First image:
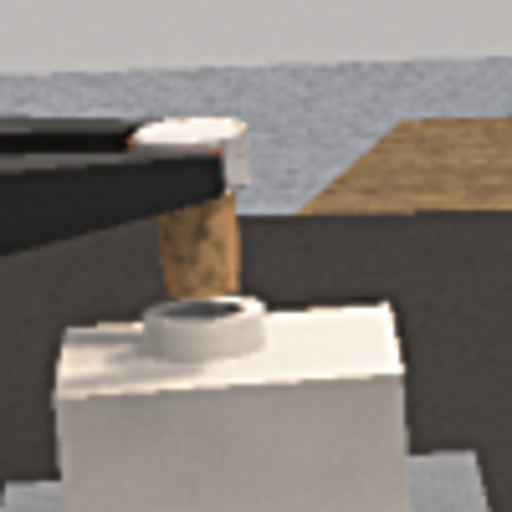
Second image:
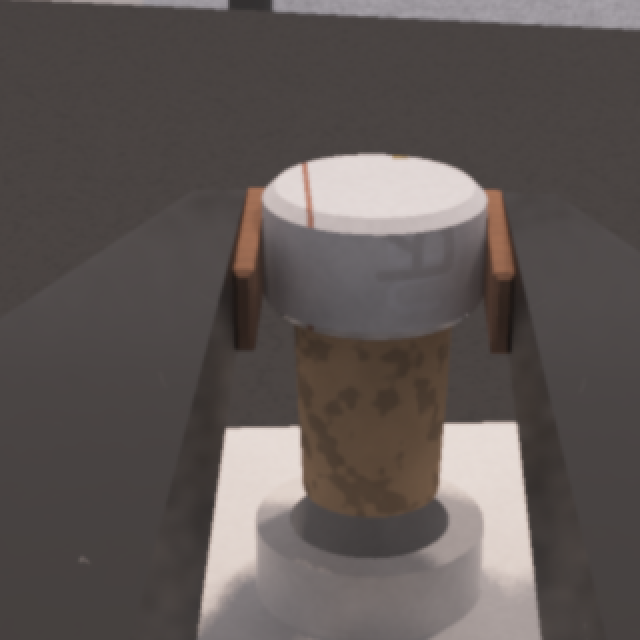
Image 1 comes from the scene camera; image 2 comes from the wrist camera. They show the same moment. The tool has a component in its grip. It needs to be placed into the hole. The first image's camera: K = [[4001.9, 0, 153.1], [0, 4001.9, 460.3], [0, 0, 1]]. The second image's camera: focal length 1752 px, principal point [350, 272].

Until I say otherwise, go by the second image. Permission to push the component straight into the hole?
Yes. It's lined up and straight, so push it straight in.

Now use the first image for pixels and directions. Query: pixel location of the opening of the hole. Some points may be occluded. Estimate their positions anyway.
[202, 310]

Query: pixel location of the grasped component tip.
[202, 291]

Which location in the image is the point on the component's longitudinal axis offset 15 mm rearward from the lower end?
[195, 200]

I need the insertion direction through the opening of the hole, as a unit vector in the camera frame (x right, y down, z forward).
[0.08, 0.97, 0.25]

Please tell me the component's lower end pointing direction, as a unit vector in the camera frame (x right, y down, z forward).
[0.08, 0.97, 0.25]

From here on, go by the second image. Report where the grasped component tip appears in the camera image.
[370, 483]

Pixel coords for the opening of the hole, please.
[369, 517]

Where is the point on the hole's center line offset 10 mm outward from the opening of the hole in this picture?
[370, 413]

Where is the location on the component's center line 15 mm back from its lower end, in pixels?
[373, 322]

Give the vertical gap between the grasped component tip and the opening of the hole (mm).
3.2 mm

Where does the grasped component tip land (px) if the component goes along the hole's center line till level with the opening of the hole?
[370, 516]

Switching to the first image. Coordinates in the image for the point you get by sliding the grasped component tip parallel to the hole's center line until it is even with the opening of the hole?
[203, 310]
